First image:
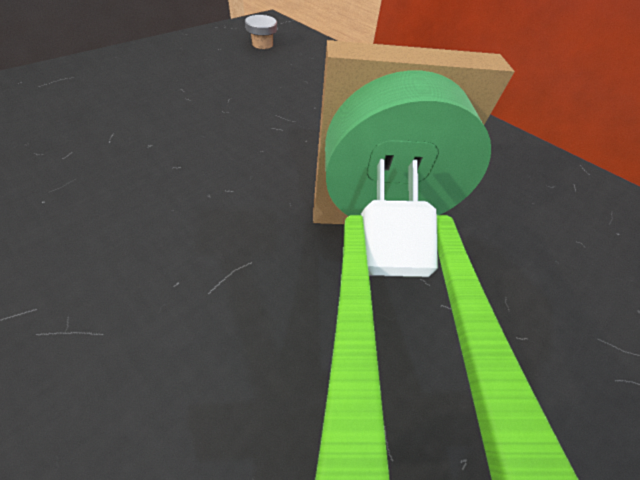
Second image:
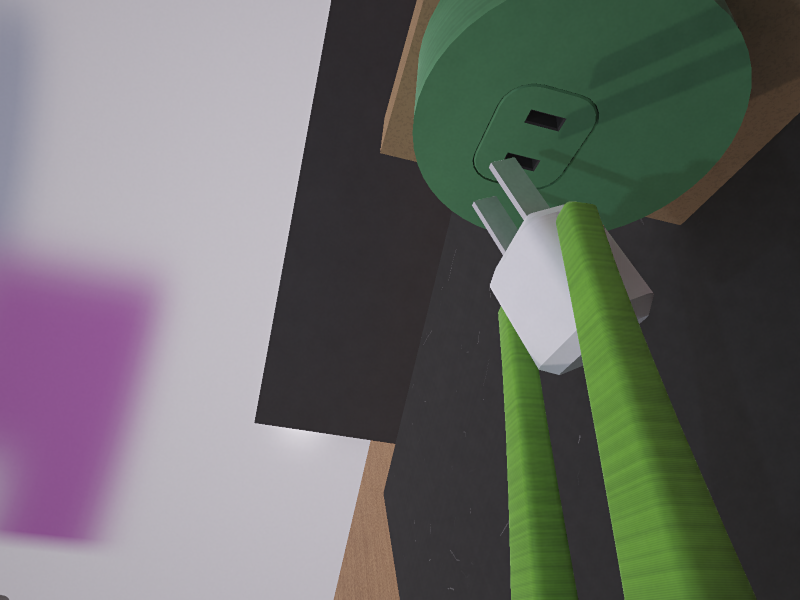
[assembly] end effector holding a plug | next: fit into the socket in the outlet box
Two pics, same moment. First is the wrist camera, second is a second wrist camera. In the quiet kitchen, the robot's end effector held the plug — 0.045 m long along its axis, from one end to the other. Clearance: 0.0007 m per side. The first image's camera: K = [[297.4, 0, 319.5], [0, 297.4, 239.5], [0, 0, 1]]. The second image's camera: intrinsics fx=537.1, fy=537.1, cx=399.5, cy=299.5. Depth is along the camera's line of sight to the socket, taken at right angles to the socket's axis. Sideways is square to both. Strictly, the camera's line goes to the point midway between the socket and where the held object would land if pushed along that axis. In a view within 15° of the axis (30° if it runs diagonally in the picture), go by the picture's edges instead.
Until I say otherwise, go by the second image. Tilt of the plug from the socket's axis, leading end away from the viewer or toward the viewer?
toward
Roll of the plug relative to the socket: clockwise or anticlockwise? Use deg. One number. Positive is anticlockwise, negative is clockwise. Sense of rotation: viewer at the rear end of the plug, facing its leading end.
4
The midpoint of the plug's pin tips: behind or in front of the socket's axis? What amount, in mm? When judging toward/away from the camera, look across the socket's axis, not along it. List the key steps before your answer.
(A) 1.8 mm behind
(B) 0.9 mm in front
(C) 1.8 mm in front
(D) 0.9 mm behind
The second image: leading end at [491, 181], socket at [532, 142]
The first image: leading end at [396, 162], socket at [401, 163]
Let g be the gap along the axis, d the offset away from the second image's camera, and s the offset to the right in the second image
s ≈ -9.8 mm
In the second image it looks 7.1 mm out along the axis: 0.65 g + 0.76 d + 0.04 s = 7.1
In the first image it looks -1.7 mm across the axis (right is positive): -1.0 d - 0.01 s = -1.7
Solving: g = 9.4 mm, d = 1.8 mm
Final answer: A
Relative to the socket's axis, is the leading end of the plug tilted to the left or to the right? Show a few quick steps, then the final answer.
Leading end at [491, 181]
30 mm back along its center line: [560, 286]
If it were straight, that would be at [495, 288]
The difference has a component of 65.6 px to the right
At about 5.04 px/mm, that's 65.6 / 5.04 = 13.0 mm
Its rear end leans asin(13.0 / 30) = 26° that way, so its leading end points to the left
Final answer: left
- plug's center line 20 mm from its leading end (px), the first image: [396, 211]
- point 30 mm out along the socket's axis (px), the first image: [414, 215]
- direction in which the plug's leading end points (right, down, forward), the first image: [0.03, -0.99, 0.13]
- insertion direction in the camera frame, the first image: [-0.01, -0.80, 0.59]
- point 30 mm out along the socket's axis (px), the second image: [542, 241]
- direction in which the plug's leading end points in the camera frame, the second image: [-0.41, -0.82, 0.40]
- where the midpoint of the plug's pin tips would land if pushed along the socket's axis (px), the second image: [490, 153]
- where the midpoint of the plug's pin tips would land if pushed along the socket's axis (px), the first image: [393, 147]
